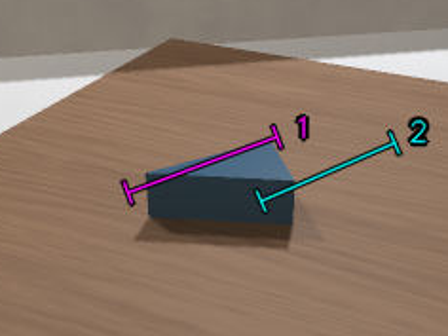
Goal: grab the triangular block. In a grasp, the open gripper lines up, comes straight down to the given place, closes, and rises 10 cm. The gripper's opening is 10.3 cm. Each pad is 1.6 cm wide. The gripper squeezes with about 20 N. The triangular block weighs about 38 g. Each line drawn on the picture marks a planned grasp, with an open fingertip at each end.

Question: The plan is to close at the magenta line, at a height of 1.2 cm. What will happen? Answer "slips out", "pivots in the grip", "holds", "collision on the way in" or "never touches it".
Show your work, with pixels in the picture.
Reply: Open fingertips: (127, 192) and (277, 136)
Way in: clear.
Between the pads: nothing. They close 0.2 cm to the side of it.
Answer: never touches it
